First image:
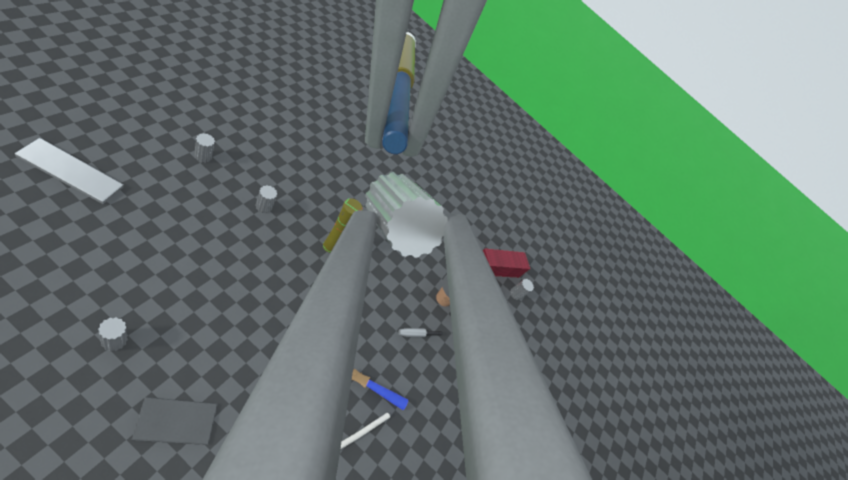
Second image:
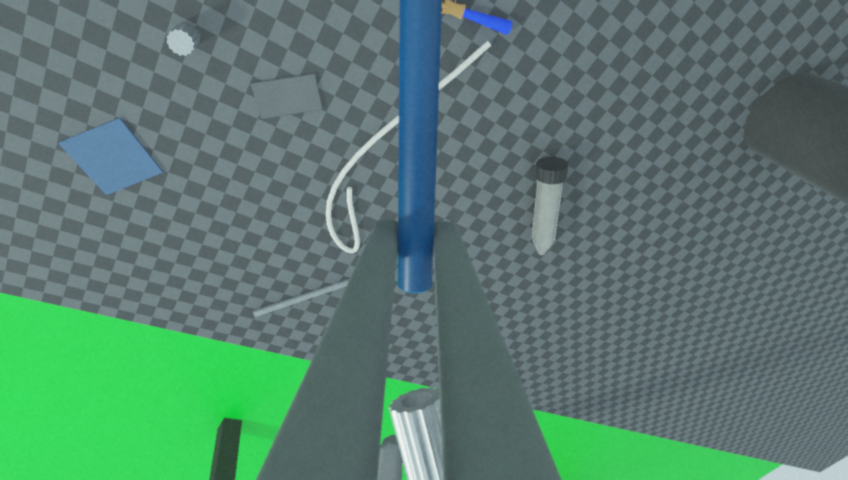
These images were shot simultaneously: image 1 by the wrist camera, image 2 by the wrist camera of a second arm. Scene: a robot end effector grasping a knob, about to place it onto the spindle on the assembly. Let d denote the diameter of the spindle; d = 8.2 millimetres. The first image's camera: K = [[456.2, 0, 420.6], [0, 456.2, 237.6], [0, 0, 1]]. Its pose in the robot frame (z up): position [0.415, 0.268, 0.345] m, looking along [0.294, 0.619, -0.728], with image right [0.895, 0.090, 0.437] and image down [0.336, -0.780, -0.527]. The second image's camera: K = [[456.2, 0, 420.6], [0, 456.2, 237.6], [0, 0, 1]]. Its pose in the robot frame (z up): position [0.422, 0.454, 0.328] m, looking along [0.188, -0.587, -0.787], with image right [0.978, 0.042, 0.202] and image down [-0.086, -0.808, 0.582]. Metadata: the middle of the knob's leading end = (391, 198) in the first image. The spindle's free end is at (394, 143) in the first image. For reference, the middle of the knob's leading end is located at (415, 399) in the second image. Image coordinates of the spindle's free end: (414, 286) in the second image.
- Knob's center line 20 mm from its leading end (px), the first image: (415, 225)
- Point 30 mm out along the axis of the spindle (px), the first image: (390, 188)
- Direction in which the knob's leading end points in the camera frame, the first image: [-0.33, -0.38, 0.87]
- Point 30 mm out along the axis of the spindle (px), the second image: (412, 394)
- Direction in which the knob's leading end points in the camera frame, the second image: [-0.24, -0.97, -0.05]
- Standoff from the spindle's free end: 32.7 mm
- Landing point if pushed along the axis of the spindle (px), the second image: (418, 284)
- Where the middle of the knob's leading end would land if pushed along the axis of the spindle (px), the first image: (396, 148)
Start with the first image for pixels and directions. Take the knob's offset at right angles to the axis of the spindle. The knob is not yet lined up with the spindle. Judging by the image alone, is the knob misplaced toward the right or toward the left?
Toward the right
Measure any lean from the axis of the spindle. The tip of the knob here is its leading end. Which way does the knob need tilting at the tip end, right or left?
Right
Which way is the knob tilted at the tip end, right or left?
Left
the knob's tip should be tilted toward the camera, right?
yes
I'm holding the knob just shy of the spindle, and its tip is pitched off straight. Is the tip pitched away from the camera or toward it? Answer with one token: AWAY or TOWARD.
AWAY
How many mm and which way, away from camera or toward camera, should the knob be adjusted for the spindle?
1.6 mm toward the camera.
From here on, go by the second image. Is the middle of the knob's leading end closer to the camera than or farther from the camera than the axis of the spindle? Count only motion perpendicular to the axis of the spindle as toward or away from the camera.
Farther
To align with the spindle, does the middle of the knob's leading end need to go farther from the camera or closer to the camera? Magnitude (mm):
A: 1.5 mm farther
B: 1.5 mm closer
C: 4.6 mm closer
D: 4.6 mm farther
B
